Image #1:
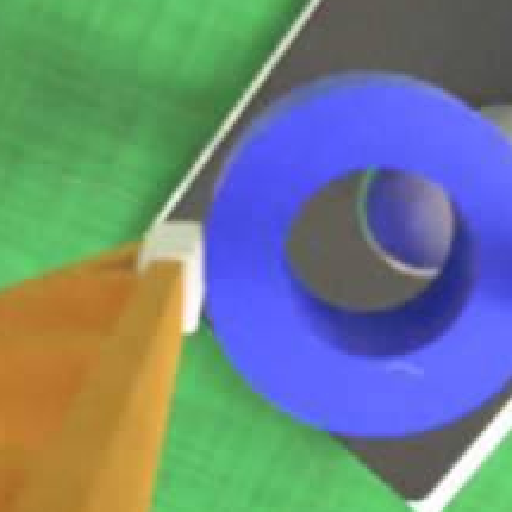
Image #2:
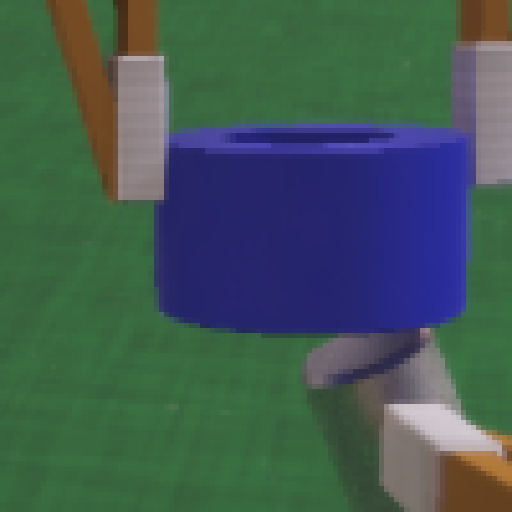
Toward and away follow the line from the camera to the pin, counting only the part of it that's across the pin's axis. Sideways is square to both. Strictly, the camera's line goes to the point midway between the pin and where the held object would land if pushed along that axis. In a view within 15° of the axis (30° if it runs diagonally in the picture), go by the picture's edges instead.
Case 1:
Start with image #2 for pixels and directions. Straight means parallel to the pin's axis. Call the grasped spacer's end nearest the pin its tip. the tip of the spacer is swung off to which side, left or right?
left

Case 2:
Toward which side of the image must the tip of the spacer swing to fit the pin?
Right

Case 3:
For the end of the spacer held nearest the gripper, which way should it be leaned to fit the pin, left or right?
left

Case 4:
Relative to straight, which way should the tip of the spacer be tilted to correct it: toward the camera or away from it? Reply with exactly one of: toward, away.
away

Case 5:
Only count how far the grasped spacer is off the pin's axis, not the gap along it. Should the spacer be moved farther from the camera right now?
Yes

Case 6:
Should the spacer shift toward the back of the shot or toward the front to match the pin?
Toward the back

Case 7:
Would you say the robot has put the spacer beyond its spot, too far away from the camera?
No

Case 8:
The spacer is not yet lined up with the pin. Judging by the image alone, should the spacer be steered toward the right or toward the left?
Toward the right

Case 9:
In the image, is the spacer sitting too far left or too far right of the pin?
Left

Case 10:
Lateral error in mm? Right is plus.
-4 mm
